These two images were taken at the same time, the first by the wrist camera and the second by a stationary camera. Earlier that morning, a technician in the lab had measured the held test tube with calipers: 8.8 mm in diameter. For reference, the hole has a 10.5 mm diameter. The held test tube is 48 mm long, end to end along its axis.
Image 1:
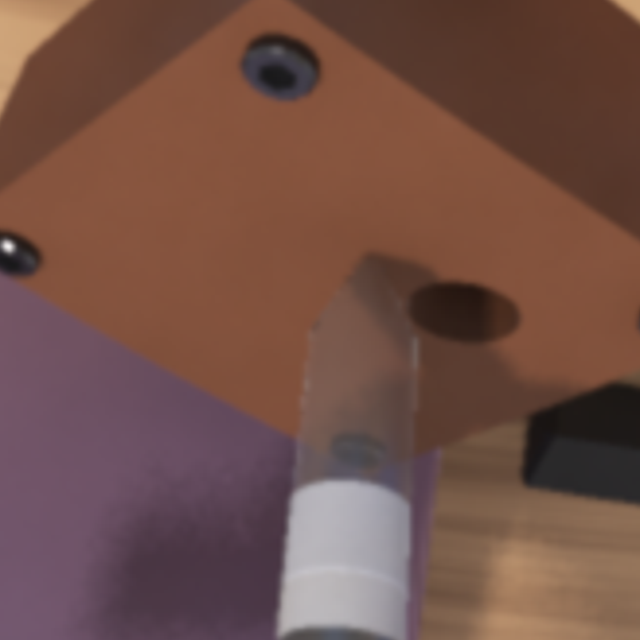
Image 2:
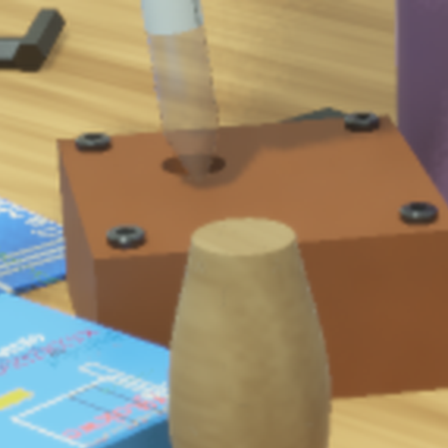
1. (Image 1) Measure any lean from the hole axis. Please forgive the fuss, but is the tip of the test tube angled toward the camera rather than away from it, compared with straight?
No
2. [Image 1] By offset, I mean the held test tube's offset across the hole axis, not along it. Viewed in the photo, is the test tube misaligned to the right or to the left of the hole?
Left
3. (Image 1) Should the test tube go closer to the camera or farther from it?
Farther
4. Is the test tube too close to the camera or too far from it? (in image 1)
Too close
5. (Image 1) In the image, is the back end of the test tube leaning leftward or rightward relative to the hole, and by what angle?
Rightward, 6°
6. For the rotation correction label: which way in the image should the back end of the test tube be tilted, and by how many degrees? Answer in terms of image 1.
Left, 6°
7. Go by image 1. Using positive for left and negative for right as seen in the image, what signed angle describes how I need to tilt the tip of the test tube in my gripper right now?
-6°
